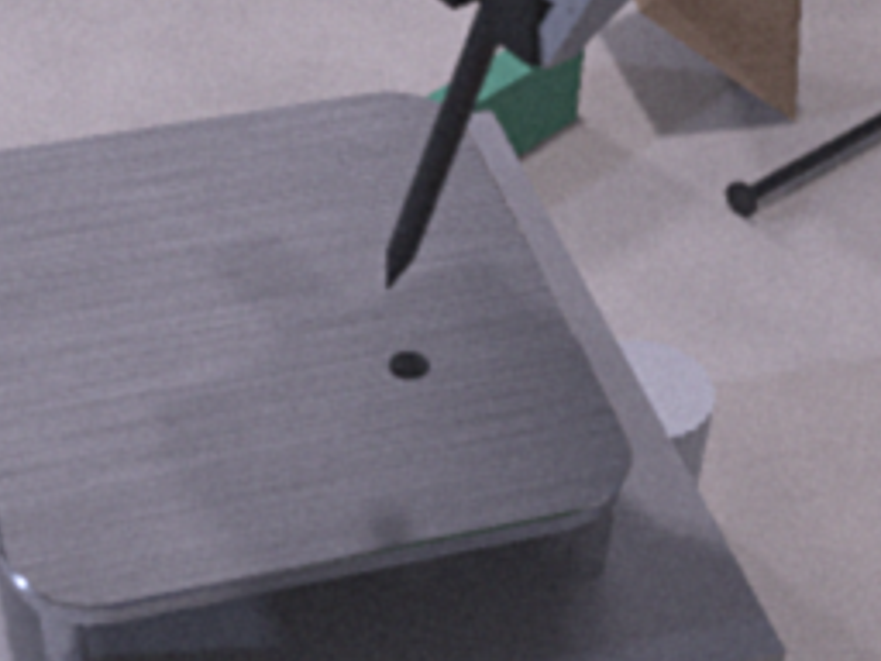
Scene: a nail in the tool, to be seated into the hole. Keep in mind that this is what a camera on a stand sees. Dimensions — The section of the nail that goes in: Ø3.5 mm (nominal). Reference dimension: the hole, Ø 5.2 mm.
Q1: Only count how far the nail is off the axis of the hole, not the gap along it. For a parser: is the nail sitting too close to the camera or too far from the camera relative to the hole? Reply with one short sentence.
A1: It is too close to the camera.
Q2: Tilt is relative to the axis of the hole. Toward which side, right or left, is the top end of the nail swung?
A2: right
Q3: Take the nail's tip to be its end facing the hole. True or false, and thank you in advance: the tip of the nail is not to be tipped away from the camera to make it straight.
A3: False
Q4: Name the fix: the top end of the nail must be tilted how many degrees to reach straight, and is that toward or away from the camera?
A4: 2.8 degrees toward the camera
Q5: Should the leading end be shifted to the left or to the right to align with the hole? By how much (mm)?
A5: 2.9 mm right
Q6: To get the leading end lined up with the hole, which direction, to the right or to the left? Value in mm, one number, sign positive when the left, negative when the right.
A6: -2.9
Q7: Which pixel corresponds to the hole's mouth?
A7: (409, 365)
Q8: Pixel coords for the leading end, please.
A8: (387, 288)
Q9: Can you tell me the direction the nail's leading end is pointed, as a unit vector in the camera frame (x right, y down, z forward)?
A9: [-0.27, 0.73, 0.63]
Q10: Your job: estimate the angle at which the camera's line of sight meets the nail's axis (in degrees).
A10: 52.4
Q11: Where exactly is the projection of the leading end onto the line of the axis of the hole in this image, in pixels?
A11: (414, 253)
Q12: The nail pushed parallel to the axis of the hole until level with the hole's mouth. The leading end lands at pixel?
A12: (383, 401)
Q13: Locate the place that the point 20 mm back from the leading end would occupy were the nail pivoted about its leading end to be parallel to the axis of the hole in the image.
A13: (392, 147)
